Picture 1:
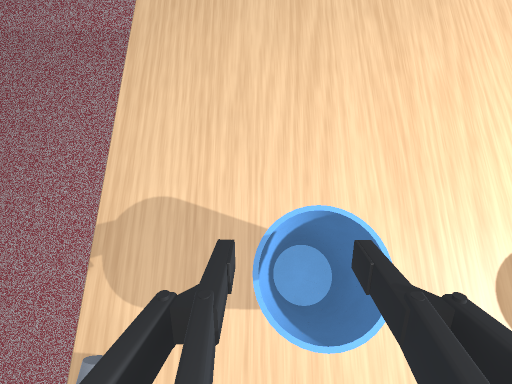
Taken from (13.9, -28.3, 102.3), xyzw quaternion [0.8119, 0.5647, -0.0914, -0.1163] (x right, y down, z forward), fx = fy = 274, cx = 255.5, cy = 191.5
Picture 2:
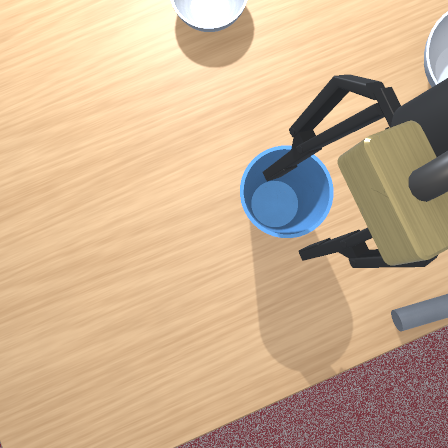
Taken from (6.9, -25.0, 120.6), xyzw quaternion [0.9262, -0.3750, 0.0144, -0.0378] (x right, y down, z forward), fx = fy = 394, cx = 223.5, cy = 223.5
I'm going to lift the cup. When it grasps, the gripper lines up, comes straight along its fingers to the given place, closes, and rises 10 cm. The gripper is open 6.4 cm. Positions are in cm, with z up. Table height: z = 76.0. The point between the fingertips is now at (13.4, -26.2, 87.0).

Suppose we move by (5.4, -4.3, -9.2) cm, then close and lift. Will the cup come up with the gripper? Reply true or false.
false

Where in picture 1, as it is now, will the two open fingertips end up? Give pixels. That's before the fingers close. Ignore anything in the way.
(217, 346) and (297, 346)

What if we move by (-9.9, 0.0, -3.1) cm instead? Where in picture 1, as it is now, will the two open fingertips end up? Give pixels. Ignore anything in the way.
(196, 131) and (281, 131)

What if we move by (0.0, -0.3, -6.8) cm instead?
(239, 261) and (321, 261)
